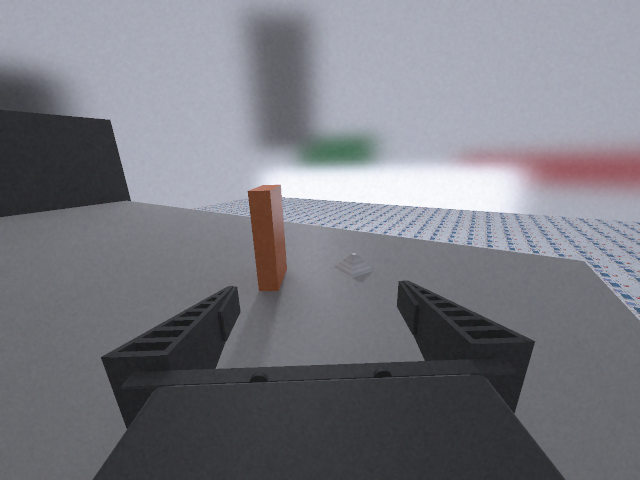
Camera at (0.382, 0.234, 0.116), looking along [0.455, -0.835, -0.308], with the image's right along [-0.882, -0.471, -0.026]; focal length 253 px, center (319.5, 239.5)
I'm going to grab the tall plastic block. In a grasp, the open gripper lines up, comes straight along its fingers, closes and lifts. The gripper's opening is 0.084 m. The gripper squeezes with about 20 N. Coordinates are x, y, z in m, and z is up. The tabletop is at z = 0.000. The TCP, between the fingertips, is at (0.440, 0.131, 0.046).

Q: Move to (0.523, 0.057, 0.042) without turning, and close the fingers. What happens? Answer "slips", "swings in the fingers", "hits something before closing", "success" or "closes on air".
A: success

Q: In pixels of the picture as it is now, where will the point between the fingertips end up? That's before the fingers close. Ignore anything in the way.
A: (278, 242)

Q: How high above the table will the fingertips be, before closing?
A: 0.042 m

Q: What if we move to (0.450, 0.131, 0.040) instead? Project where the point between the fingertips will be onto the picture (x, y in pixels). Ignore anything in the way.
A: (303, 302)

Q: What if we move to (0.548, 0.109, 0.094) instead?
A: (203, 191)

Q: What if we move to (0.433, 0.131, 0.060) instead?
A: (330, 273)

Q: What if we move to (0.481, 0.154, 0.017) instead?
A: (236, 344)

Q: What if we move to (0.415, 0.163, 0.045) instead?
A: (337, 351)

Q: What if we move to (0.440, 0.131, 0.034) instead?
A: (319, 316)

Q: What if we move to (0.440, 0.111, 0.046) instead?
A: (334, 280)

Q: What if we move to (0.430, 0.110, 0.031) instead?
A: (350, 305)
